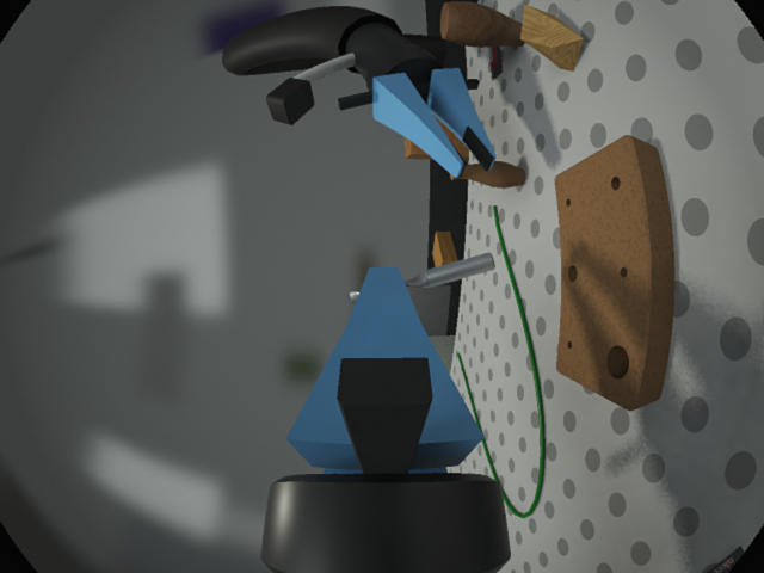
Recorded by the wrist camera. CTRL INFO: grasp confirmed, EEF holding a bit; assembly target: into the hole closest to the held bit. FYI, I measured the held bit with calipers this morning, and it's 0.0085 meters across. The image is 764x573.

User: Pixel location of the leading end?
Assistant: (493, 260)

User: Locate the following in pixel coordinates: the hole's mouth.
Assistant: (572, 273)

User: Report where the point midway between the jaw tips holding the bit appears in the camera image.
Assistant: (384, 281)

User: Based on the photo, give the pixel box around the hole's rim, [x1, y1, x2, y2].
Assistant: [568, 265, 577, 281]

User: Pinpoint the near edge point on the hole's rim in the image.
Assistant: (577, 273)

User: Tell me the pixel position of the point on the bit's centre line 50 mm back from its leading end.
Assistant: (394, 287)

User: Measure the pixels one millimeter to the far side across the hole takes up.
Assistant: 1.1

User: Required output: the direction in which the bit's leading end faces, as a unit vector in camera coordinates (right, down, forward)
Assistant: [0.92, -0.26, -0.30]

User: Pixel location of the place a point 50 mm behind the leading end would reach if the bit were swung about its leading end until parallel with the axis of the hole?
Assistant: (386, 260)

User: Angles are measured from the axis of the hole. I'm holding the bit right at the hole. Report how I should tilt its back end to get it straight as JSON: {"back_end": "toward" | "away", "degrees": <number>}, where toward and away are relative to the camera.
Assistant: {"back_end": "toward", "degrees": 17}

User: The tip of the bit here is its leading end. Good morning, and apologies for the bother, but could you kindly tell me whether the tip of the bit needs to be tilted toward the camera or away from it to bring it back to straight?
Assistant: Away

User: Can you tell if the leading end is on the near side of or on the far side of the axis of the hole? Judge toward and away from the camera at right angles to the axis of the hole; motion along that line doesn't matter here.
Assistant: near side

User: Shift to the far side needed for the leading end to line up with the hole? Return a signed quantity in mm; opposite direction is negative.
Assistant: 3.7
